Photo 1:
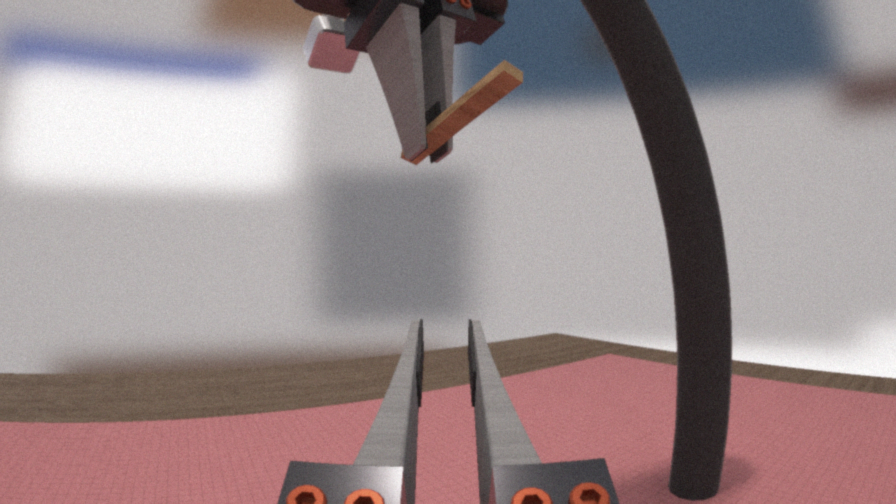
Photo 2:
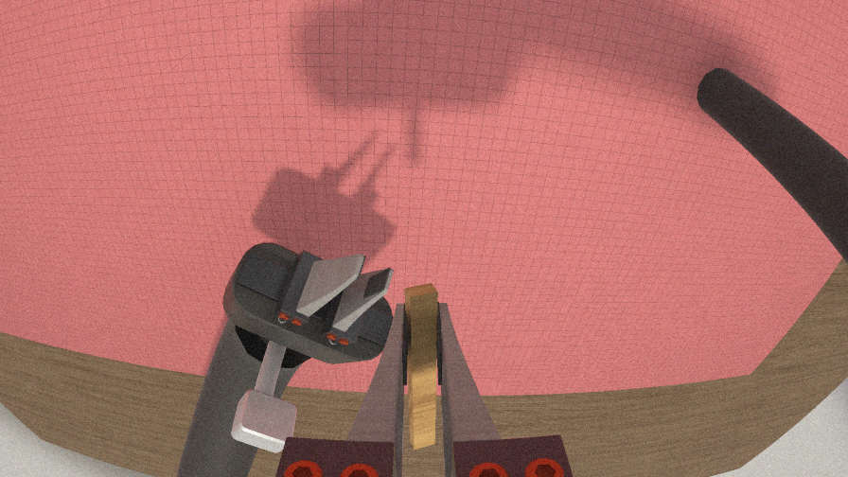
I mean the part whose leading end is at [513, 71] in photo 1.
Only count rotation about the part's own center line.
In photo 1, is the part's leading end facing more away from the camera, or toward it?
toward
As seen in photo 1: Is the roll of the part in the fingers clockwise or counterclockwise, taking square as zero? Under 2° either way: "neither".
clockwise
